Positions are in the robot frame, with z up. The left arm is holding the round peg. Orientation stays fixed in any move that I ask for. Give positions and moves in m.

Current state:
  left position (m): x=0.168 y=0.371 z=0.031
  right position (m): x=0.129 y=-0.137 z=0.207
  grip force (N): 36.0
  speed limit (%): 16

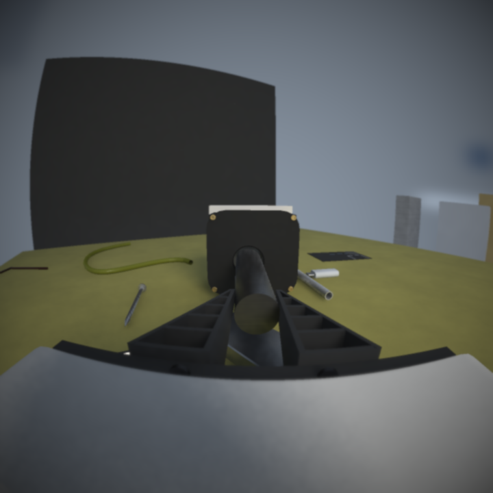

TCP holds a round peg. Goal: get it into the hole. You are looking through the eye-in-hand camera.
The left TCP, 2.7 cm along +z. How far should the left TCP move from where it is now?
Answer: x=0.000 y=0.000 z=0.027
